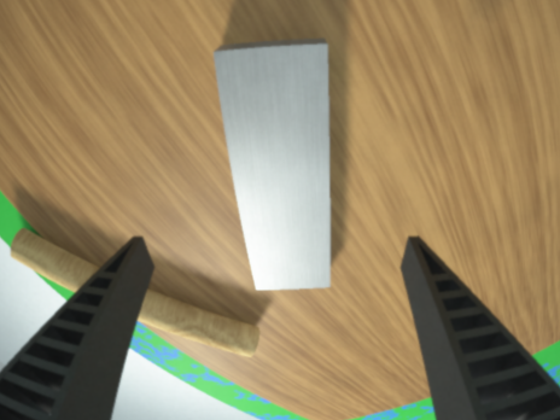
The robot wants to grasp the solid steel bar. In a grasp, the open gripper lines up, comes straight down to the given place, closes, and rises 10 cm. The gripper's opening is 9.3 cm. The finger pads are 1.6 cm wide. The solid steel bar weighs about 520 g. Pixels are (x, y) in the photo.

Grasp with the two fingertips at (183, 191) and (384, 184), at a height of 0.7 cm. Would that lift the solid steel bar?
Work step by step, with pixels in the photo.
Way in: clear.
The fingers overlap it by 0.6 cm from their tips.
Width at the pads: 4.0 cm
Once gripped, the pads press on it head-on.
Weight: about 520 g
Center of mass: (283, 187), 0.0 cm horizontally from the middle of where it's gripped
The pads can hold that.
Answer: Yes
